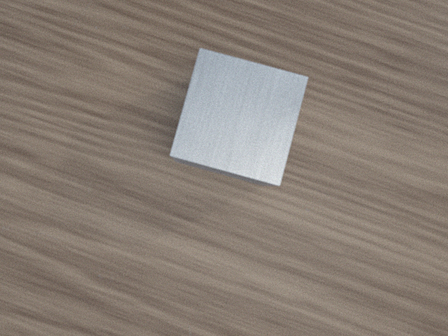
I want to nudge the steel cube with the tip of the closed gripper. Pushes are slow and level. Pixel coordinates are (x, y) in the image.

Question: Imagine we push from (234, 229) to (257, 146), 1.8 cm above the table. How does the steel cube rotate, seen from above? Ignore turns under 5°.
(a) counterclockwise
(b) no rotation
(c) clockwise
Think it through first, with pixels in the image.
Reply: In the image, it goes mostly up.
The center of mass is at (234, 123).
The push's line passes right of the center of mass.
Pushing up, right of the center of mass, turns it counterclockwise.
Answer: a
